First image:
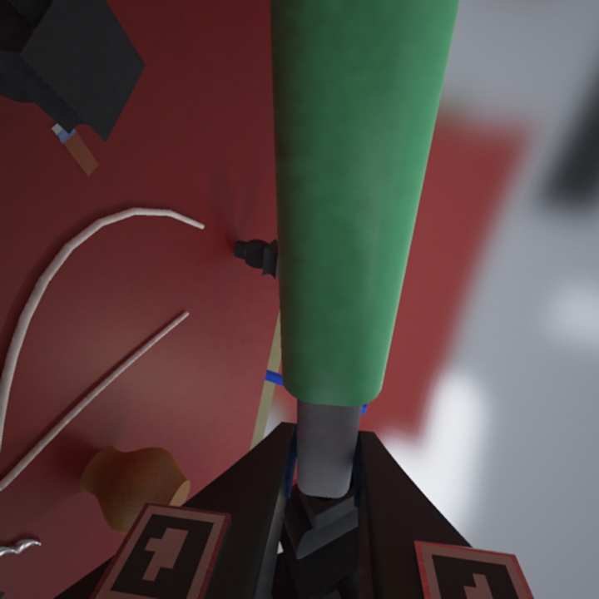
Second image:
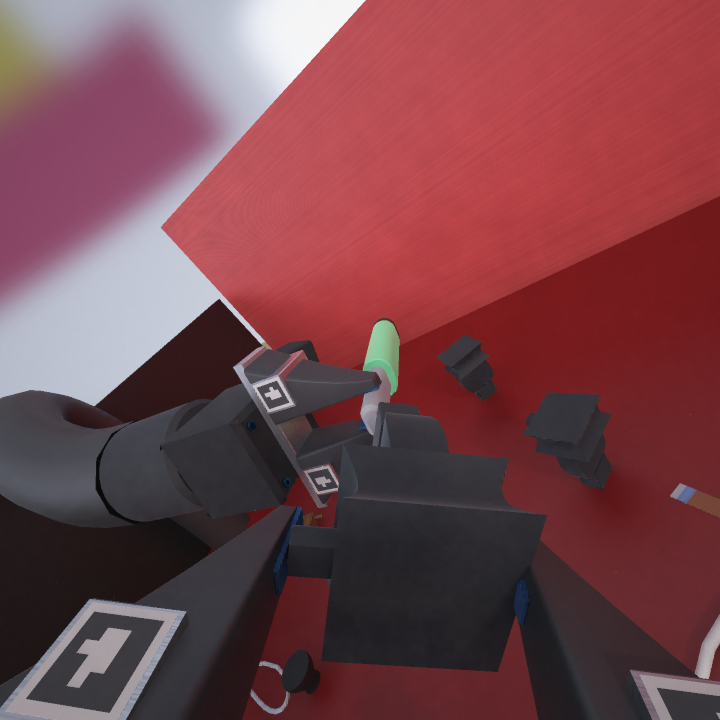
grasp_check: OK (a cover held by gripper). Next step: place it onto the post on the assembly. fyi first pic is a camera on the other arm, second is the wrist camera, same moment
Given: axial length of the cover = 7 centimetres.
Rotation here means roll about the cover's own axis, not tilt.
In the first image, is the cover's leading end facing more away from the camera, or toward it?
Toward

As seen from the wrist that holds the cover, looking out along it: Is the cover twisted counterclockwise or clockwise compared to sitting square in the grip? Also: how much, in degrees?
Clockwise, 6°

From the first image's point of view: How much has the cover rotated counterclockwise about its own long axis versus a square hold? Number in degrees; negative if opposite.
6
